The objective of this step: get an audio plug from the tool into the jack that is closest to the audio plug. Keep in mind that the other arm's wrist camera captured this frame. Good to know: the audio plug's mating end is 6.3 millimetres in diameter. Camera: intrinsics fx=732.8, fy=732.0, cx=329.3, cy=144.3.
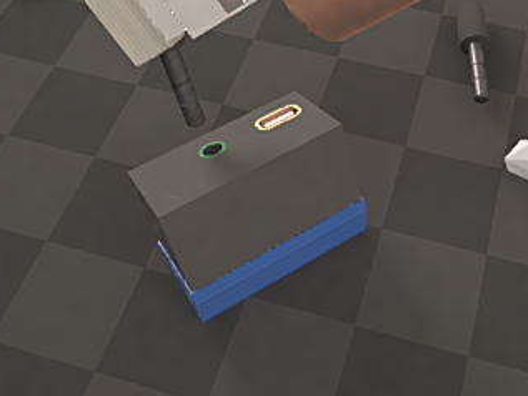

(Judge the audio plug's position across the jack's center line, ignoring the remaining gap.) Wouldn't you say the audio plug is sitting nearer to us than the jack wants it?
No

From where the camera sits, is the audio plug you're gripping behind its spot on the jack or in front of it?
Behind

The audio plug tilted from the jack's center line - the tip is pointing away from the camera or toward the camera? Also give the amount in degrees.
2.4 degrees away

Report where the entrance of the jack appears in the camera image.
(212,149)

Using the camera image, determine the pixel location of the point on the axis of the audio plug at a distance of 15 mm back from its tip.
(182,85)

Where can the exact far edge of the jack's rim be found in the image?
(210,144)

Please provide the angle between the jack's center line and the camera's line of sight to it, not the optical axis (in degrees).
60.3

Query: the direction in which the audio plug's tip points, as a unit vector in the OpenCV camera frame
[0.21, 0.79, 0.57]

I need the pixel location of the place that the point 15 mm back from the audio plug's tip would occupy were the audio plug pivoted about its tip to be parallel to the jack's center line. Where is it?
(181,84)

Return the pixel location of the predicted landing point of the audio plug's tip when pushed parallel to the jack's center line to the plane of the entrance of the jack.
(204,143)
